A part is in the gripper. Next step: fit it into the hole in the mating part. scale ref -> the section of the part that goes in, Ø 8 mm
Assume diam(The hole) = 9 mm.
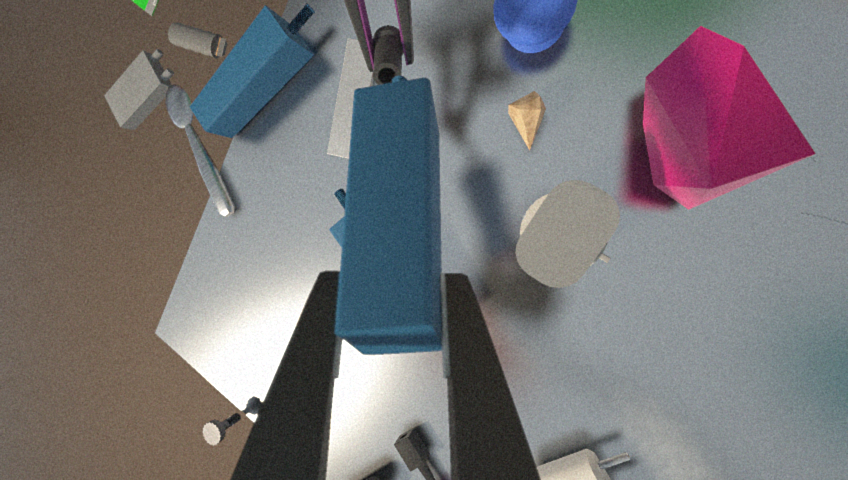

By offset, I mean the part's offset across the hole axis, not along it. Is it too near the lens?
Yes
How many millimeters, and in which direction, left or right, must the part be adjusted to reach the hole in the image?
6.1 mm, left
